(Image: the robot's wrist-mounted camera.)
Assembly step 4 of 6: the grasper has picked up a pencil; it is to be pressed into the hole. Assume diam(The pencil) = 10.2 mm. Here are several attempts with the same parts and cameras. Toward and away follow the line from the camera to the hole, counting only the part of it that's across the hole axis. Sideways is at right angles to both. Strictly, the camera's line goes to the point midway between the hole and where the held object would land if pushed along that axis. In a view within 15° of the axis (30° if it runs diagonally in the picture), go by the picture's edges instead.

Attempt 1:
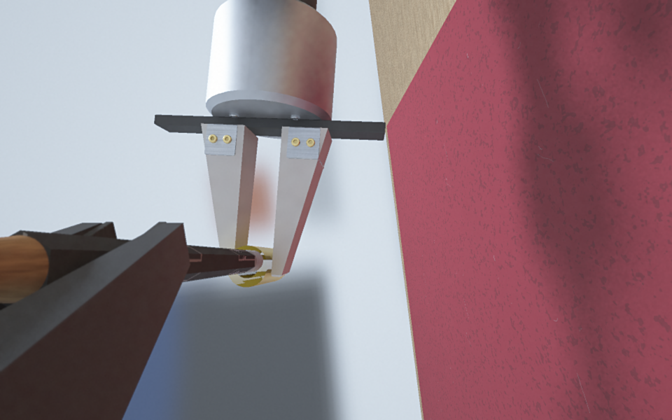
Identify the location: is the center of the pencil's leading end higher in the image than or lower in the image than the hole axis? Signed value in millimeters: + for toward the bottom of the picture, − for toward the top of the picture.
-2
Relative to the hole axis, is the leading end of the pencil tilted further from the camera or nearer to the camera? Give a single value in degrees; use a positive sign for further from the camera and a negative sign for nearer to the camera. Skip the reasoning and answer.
5
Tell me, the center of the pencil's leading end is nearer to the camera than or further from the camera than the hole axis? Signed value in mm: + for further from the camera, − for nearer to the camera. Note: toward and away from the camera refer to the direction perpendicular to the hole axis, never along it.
-4

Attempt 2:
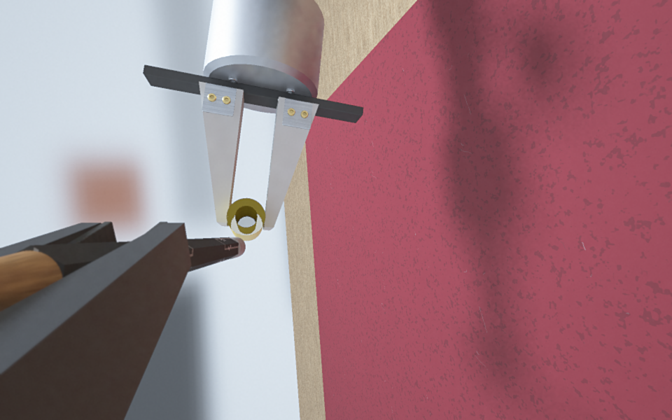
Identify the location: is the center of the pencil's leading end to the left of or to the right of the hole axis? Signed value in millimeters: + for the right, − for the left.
-4
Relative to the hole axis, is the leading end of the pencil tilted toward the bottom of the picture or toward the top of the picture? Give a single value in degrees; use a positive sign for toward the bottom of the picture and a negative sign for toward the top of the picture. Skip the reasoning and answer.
-5
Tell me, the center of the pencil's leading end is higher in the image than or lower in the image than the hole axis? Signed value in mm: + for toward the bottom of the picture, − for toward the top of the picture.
18

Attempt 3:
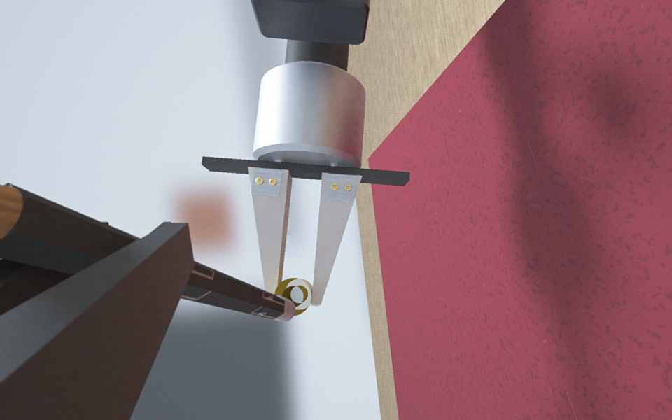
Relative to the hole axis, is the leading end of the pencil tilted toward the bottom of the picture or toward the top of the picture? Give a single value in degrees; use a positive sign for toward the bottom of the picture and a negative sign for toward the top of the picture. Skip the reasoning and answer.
10
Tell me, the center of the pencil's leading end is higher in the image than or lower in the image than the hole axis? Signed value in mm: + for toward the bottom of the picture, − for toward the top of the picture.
5

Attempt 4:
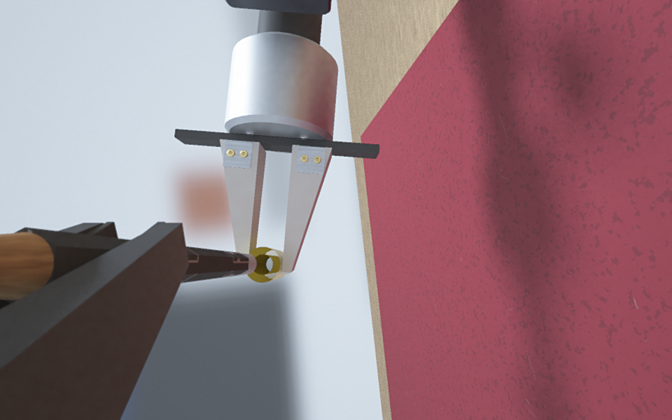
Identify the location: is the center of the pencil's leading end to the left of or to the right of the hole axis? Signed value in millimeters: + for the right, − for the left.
-2
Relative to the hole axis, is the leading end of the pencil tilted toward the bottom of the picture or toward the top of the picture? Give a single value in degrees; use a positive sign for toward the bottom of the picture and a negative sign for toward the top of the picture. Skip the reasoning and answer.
0
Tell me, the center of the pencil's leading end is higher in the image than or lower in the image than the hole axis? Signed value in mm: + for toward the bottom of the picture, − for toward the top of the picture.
0

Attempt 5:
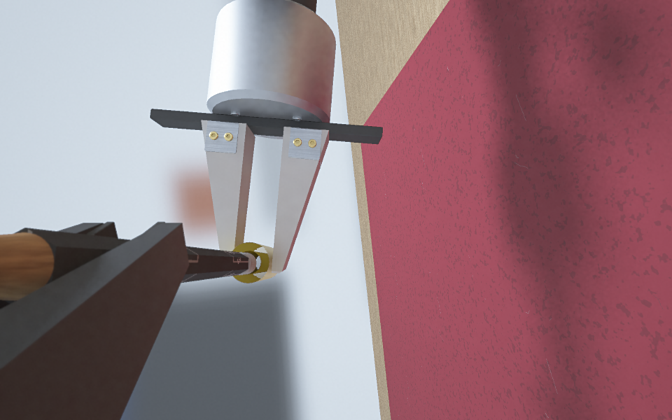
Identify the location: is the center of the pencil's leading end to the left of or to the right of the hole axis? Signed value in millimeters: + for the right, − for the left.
0
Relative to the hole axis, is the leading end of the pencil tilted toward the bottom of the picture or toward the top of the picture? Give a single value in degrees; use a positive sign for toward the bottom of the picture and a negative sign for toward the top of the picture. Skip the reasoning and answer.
0
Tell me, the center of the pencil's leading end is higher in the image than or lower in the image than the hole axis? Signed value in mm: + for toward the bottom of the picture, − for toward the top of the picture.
0

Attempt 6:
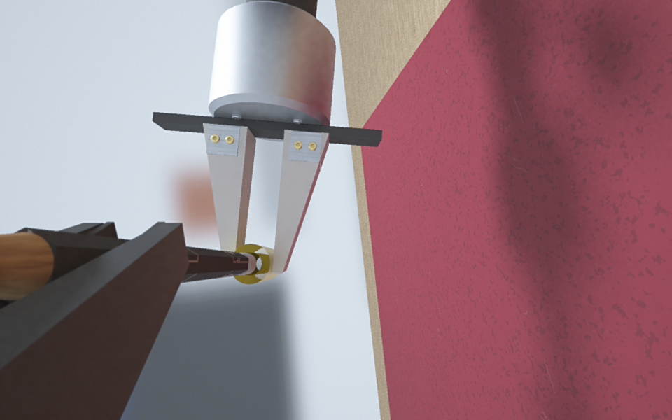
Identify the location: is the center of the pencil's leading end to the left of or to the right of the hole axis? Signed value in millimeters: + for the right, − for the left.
0
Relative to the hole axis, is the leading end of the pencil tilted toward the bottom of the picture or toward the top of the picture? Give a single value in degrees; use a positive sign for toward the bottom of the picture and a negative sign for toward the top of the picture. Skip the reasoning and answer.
0
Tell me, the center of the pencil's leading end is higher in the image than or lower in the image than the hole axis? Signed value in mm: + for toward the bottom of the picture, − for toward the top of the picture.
0

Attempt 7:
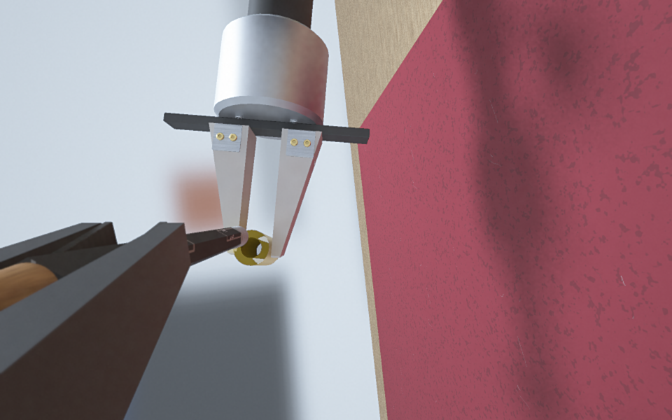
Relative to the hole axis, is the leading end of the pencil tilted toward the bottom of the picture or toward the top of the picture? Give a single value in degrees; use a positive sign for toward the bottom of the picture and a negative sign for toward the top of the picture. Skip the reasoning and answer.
-8
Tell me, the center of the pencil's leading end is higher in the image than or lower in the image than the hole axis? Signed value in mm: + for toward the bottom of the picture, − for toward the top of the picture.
-4

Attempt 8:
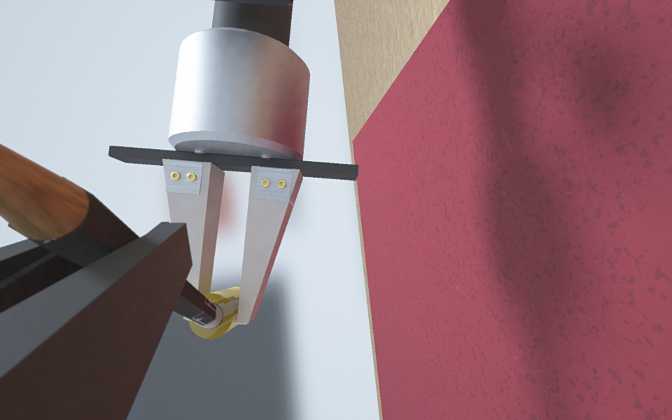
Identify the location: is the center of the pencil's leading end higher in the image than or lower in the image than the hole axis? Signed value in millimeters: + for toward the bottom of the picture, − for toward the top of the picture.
1
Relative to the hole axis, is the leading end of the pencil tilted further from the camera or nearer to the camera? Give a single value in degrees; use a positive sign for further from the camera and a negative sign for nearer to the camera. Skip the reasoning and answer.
14
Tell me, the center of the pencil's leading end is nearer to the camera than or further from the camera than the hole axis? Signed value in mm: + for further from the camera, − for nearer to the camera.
0
